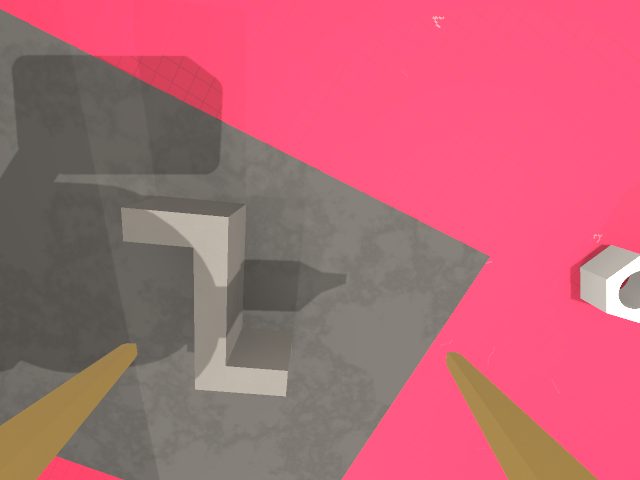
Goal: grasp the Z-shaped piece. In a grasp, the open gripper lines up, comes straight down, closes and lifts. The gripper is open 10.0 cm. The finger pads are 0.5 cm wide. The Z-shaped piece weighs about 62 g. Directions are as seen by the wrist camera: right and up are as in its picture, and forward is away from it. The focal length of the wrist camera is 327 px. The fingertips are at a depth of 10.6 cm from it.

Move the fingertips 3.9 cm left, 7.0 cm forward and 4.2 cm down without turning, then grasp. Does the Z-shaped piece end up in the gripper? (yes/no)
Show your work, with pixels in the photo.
Open fingertips: (137, 383) and (323, 388)
Their height above the table: 1.6 cm
Way in: clear.
Between the pads: nothing. They close 0.8 cm to the side of it.
Answer: no

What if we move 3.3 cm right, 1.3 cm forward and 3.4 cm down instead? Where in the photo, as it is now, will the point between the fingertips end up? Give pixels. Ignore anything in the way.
(386, 435)

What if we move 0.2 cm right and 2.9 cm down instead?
(298, 443)

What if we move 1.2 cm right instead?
(330, 353)

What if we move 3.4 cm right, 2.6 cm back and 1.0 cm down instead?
(422, 432)

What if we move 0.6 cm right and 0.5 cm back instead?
(309, 358)

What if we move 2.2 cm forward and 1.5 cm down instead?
(297, 373)
